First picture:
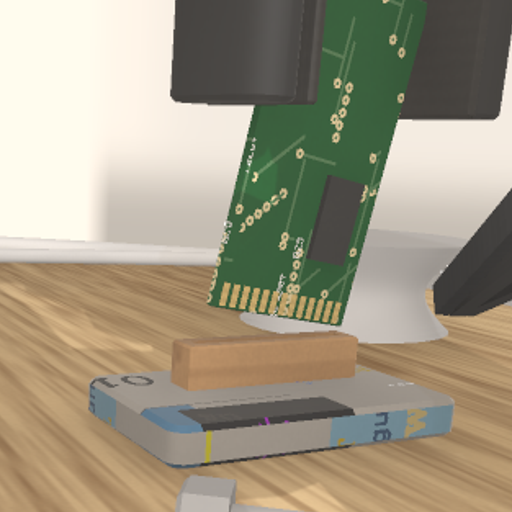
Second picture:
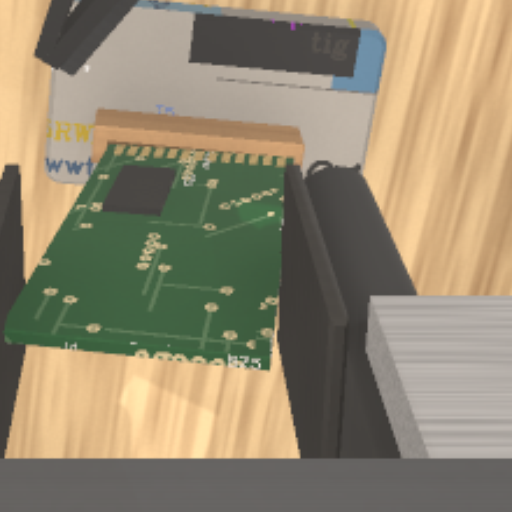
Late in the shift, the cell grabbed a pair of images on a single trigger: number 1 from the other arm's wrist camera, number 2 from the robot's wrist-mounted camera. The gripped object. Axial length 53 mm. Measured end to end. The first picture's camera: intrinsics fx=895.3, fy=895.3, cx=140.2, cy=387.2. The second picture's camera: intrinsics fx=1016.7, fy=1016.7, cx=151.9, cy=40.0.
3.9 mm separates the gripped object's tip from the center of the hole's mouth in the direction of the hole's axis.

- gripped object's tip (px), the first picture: (276,316)
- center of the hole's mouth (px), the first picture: (268,337)
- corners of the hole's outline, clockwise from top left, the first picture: (190,341), (333,332), (341,335), (196,343)
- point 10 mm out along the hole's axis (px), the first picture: (273,277)
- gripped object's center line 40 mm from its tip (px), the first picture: (342,61)
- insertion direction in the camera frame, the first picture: [-0.04, 0.97, 0.25]
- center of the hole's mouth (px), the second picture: (197,154)
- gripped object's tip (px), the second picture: (200,155)
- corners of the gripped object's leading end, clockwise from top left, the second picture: (109,143), (294,156), (293,166), (109,153)
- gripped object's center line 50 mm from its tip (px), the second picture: (136,336)
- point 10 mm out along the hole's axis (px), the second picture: (200,185)
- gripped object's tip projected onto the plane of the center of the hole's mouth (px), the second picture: (199,143)
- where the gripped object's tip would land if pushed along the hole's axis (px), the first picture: (274,340)

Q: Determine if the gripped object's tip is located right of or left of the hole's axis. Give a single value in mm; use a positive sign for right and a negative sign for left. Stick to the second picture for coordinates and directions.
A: 0

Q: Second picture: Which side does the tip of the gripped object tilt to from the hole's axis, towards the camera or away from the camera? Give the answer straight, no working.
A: away

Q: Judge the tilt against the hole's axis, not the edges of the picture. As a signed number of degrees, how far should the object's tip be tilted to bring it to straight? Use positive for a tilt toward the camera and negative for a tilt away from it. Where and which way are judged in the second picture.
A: +5°

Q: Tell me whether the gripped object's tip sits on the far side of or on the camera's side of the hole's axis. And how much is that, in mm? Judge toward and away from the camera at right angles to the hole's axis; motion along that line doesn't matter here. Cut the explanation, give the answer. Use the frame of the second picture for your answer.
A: camera's side, 2 mm

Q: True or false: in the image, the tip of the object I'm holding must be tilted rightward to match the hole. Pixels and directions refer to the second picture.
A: False

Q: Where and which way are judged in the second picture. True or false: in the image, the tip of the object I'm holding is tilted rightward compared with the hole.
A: True

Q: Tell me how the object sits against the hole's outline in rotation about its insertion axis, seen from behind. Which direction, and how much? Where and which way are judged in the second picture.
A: Counterclockwise, 6 degrees
